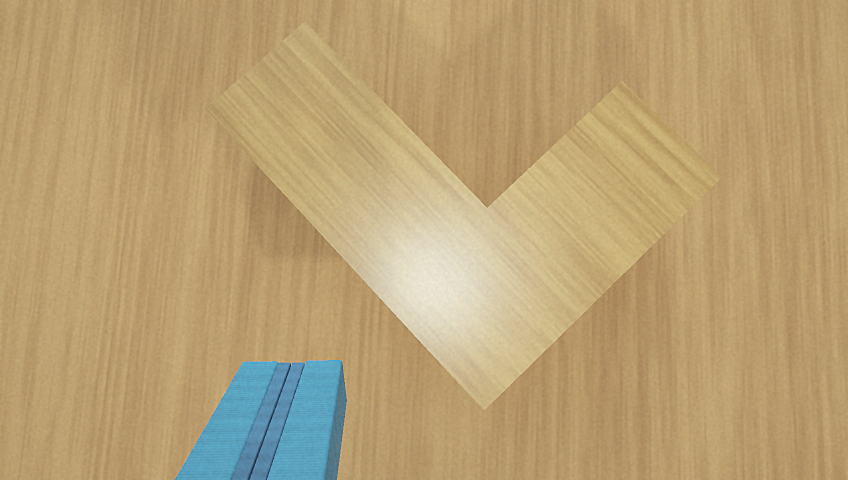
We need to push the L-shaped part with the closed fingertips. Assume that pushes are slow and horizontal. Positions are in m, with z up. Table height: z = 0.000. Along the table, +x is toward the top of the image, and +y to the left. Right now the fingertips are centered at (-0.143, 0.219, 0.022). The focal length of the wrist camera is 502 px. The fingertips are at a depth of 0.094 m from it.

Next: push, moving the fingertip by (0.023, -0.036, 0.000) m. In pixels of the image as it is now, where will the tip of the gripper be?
(486, 261)

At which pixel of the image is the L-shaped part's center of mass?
(454, 214)

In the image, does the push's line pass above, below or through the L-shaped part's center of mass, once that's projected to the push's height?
Below it

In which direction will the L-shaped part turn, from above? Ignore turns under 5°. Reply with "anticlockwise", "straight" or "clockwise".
anticlockwise
